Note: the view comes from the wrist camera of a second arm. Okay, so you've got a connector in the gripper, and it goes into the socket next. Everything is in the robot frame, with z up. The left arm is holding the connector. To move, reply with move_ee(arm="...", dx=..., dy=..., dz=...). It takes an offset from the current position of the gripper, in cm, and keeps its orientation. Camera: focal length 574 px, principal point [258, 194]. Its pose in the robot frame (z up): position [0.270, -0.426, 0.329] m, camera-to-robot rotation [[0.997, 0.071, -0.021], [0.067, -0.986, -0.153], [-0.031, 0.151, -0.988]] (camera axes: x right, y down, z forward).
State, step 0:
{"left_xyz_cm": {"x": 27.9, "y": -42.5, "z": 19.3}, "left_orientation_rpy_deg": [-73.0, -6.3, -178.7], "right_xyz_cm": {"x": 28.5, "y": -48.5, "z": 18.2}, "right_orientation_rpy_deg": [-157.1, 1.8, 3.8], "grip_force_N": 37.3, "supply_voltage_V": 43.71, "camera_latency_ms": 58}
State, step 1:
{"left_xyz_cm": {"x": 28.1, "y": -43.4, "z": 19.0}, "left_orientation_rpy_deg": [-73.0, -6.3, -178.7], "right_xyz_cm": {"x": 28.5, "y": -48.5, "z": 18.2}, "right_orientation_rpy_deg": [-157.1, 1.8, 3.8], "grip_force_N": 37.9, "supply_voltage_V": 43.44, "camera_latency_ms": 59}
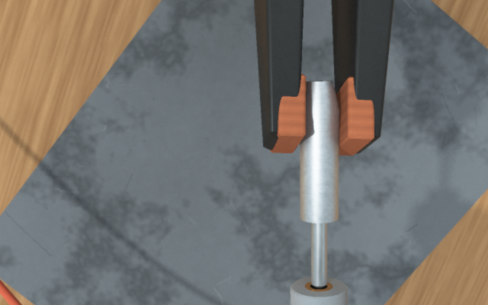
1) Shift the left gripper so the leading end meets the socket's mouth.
move_ee(arm="left", dx=0.0, dy=0.0, dz=0.0)

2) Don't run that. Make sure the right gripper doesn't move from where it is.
move_ee(arm="right", dx=0.0, dy=0.0, dz=0.0)

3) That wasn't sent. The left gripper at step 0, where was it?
{"x": 27.9, "y": -42.5, "z": 19.3}
